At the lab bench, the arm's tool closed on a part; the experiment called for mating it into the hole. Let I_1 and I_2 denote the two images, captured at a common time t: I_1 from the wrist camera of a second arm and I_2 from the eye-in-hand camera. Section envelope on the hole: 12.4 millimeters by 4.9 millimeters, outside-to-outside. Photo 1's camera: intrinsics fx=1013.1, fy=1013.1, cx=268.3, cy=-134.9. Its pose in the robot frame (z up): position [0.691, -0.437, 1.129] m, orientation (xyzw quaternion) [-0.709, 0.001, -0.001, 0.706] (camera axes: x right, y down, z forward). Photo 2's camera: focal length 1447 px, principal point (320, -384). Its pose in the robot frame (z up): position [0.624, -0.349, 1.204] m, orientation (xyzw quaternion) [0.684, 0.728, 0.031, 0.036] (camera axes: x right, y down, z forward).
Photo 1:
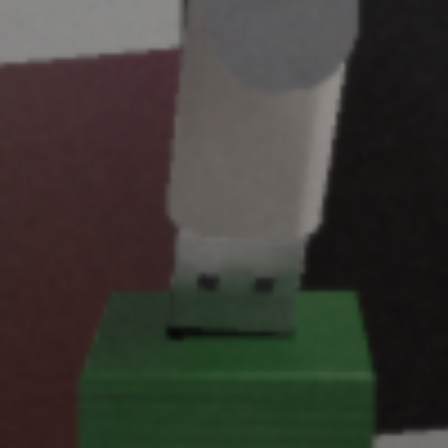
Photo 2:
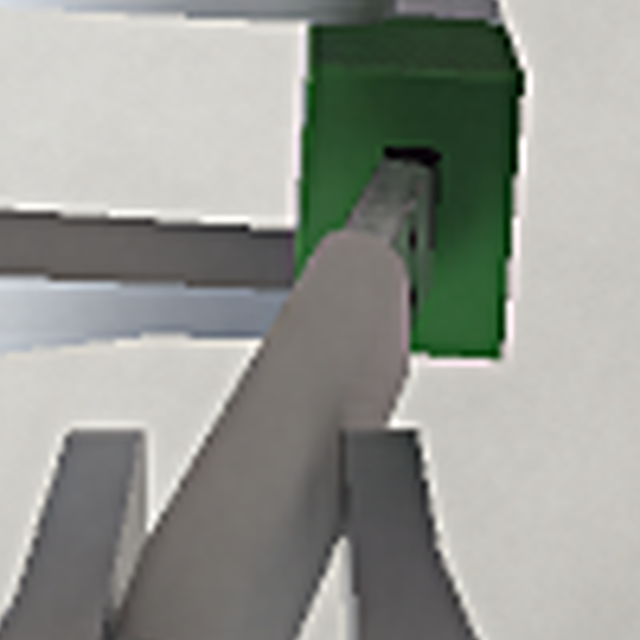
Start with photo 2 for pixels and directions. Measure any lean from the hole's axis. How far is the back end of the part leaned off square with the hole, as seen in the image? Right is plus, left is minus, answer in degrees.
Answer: -21°

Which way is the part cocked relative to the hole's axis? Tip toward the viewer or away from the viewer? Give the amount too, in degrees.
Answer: toward, 3 deg

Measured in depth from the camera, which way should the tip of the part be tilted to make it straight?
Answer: Away from the camera

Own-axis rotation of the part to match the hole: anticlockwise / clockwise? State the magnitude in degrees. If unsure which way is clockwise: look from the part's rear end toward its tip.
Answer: clockwise, 3 deg

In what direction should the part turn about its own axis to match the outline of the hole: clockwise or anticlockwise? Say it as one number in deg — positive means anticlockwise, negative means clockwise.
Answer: -3

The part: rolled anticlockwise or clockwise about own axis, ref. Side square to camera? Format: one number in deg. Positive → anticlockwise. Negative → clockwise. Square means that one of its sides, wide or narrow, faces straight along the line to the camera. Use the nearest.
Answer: 23

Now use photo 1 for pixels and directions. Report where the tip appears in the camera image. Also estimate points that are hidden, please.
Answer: (229, 314)

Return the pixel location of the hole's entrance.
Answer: (230, 327)

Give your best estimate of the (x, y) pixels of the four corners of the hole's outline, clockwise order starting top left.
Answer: (169, 317), (293, 316), (294, 338), (164, 339)

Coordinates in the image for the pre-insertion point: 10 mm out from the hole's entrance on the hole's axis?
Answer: (230, 225)

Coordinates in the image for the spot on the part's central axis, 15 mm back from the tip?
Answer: (246, 186)

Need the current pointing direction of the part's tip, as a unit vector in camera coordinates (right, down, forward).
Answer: [-0.12, 0.94, 0.33]

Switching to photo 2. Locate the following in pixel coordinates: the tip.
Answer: (406, 223)

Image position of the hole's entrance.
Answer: (407, 216)

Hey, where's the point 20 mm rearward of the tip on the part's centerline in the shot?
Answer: (329, 378)

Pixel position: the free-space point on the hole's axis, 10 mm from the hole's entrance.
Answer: (416, 279)

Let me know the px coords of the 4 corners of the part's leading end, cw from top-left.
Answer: (381, 155), (431, 165), (431, 290), (381, 280)

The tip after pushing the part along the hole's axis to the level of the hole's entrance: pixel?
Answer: (405, 215)

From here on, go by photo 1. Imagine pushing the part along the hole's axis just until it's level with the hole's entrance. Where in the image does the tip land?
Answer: (229, 328)

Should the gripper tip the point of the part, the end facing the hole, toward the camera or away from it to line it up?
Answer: Toward the camera

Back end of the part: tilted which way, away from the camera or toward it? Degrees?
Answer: Toward the camera, 20°
